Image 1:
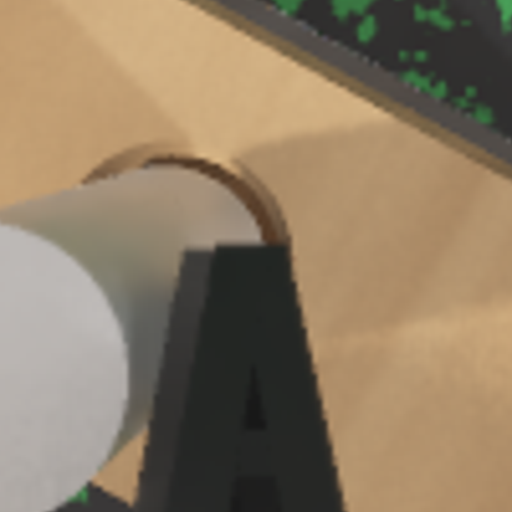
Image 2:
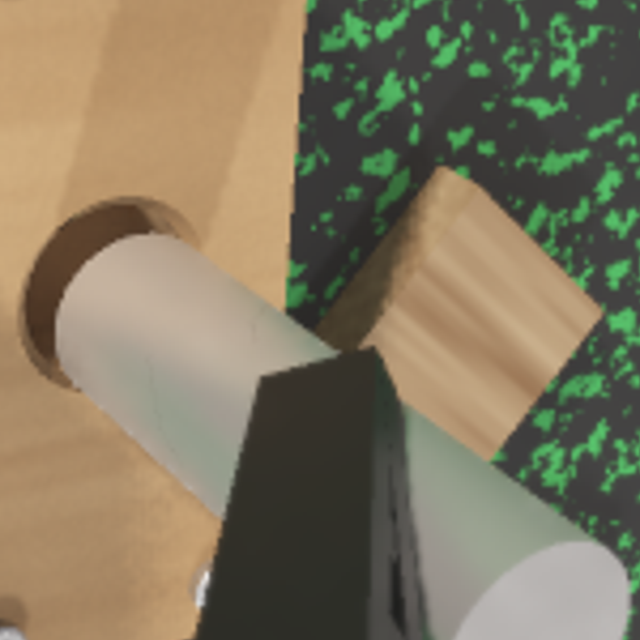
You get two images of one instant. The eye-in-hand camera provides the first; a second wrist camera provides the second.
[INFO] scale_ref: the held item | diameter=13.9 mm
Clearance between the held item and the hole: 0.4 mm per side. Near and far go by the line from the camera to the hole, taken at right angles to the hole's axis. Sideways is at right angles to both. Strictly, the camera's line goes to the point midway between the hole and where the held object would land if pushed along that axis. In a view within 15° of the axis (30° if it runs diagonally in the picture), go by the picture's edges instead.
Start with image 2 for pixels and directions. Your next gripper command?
It's lined up and straight, so guide it straight in.
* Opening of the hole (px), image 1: (172,261)
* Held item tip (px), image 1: (164,269)
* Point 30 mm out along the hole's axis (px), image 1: (79,312)
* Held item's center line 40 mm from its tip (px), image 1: (20,349)
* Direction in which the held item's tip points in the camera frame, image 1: [0.04, -0.05, 1.00]
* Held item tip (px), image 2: (136,318)
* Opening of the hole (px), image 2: (114,297)
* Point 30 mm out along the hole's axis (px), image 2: (324,468)
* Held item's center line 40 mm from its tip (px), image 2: (447,573)
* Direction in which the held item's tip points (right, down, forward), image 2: [-0.54, -0.43, 0.72]
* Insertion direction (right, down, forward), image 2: [-0.54, -0.43, 0.72]
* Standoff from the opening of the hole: 3.8 mm
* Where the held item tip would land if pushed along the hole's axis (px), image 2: (113,299)
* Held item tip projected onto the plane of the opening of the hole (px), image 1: (173,263)
